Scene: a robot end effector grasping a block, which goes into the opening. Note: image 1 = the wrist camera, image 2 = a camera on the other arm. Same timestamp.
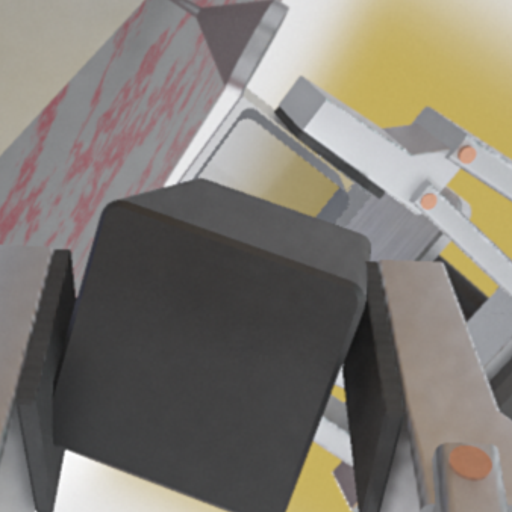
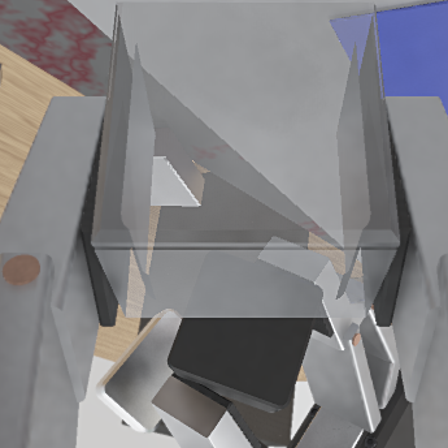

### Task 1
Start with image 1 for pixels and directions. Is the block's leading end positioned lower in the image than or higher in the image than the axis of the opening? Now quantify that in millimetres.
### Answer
0 mm
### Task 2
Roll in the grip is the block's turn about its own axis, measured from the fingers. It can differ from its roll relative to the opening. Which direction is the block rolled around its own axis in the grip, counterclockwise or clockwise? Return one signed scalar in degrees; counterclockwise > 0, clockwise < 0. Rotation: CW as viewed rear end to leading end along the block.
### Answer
-16
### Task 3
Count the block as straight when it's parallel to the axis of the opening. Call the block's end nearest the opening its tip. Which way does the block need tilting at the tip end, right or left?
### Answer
Left
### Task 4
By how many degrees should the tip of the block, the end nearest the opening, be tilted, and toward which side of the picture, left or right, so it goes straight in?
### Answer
7° to the left
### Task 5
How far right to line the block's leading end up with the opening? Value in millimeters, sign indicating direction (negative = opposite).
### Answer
0
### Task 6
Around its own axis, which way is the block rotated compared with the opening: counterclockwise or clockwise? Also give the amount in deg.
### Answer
19° counterclockwise
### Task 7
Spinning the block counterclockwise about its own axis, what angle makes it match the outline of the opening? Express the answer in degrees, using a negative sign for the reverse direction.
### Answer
-19
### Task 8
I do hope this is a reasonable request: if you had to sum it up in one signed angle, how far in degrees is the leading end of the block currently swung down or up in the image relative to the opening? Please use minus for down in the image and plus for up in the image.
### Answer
-6°
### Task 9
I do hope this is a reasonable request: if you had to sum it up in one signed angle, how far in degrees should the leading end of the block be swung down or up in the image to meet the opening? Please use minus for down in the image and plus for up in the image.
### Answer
+6°
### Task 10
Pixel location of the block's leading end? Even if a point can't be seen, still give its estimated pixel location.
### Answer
(252, 295)
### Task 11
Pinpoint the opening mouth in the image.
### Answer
(258, 211)
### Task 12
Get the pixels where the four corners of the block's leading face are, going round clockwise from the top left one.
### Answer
(194, 179), (369, 240), (307, 407), (142, 346)
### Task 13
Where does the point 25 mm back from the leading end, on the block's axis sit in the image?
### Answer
(228, 325)
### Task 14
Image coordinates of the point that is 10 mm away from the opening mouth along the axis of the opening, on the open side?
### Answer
(257, 219)
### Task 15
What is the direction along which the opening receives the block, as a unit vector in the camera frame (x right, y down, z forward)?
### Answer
[0.04, -0.35, 0.94]
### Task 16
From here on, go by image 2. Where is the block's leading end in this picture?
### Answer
(246, 326)
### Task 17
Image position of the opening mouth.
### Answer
(245, 208)
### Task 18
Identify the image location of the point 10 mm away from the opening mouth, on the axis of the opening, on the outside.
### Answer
(245, 230)
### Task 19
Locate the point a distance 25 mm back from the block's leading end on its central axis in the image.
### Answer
(245, 337)
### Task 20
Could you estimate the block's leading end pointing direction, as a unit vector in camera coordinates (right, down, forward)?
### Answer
[0.01, -0.33, -0.94]
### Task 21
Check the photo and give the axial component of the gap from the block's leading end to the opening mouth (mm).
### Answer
73
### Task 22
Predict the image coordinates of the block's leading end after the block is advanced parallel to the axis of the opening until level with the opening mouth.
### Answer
(246, 209)
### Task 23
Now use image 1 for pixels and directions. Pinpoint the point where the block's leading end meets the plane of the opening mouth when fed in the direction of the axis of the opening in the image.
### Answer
(258, 212)
